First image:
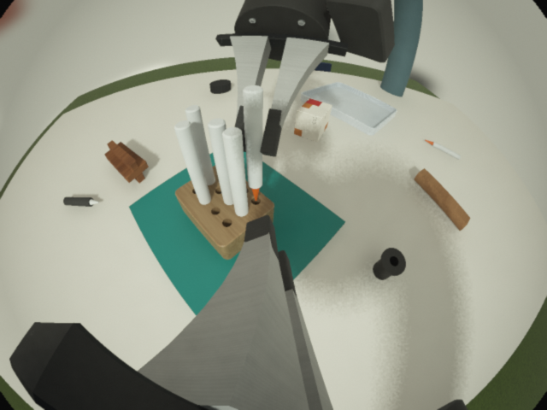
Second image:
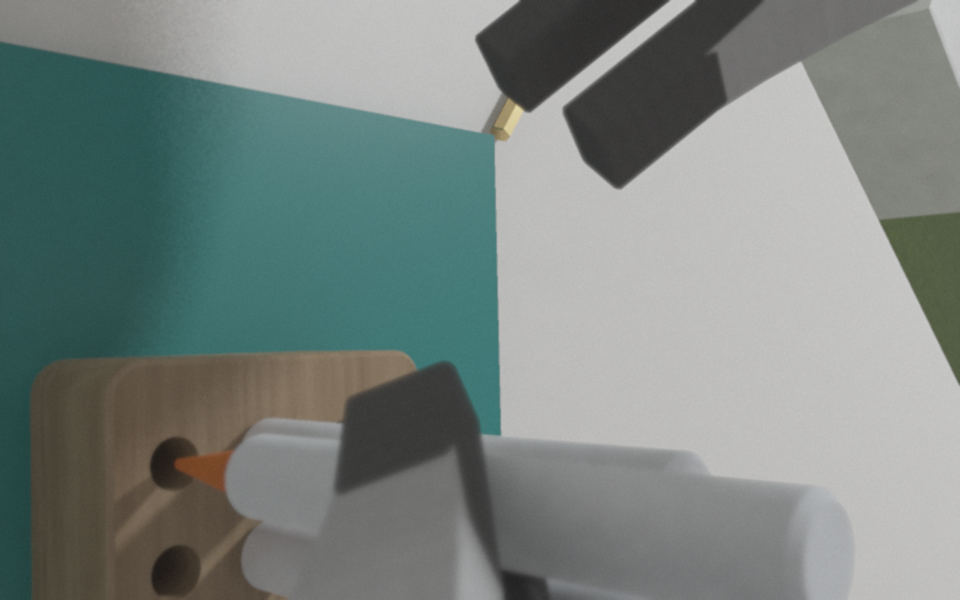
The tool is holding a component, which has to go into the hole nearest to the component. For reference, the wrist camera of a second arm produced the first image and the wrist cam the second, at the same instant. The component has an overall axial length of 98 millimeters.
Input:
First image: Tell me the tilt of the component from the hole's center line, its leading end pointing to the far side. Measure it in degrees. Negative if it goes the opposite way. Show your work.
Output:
If it were straight, the component would be seen about 38° from end-on
It's seen about 38° from end-on
Its back end leans 38 - 38 = 0°
=> 0
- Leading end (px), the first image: (256, 200)
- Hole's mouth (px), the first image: (255, 201)
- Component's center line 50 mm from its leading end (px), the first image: (254, 155)
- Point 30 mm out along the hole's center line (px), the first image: (254, 176)
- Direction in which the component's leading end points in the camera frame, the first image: [-0.04, 0.59, 0.81]
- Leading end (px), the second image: (179, 464)
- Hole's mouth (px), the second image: (175, 463)
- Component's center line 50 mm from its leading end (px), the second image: (408, 497)
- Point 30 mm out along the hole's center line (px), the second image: (294, 482)
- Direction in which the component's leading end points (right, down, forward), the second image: [-0.72, 0.04, 0.69]
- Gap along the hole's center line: 1.4 mm
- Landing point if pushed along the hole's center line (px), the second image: (174, 463)
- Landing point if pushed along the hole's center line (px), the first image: (256, 201)
